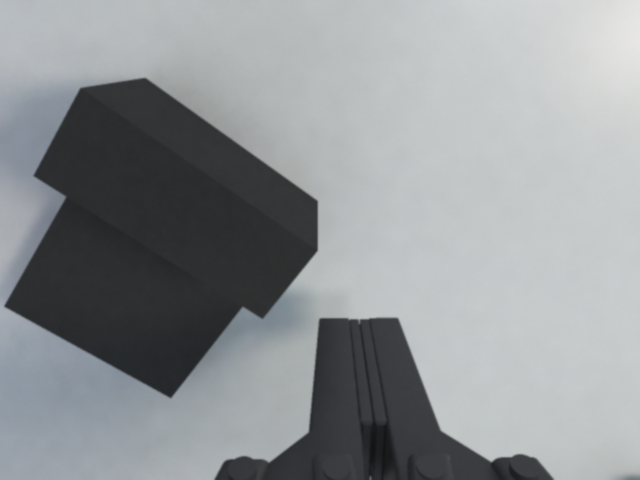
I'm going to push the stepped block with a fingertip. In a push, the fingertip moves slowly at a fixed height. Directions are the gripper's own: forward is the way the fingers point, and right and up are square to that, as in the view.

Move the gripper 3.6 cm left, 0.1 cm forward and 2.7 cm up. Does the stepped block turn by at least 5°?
Yes.
